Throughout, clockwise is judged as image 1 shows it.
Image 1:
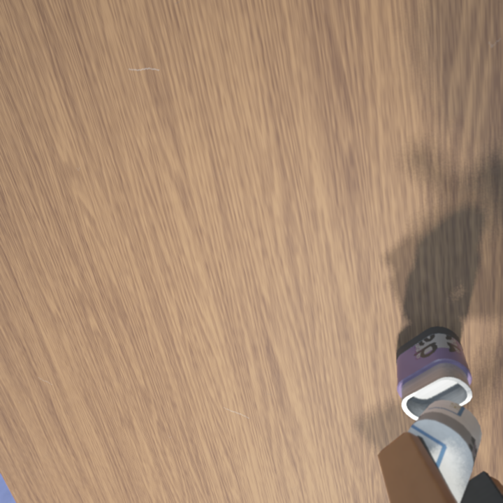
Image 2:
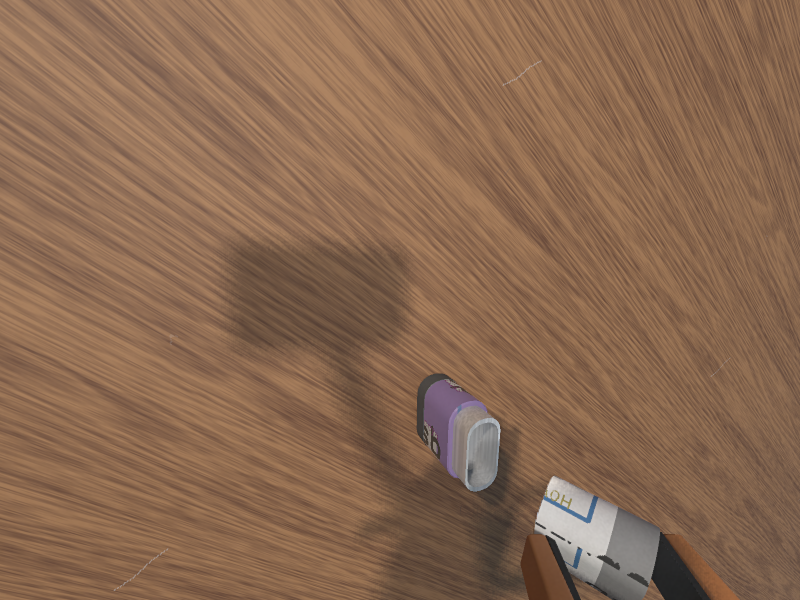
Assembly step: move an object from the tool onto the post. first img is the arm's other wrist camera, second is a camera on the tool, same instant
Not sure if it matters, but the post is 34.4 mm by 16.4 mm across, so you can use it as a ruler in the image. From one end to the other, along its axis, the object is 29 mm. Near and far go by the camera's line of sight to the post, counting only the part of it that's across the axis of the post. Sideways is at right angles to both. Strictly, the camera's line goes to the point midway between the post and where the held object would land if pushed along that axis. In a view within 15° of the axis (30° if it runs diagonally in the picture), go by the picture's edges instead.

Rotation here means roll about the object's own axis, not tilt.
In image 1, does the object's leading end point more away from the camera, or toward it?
Away
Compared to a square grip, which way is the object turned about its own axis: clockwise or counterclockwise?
Counterclockwise
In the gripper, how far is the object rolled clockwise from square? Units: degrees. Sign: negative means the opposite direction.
-25
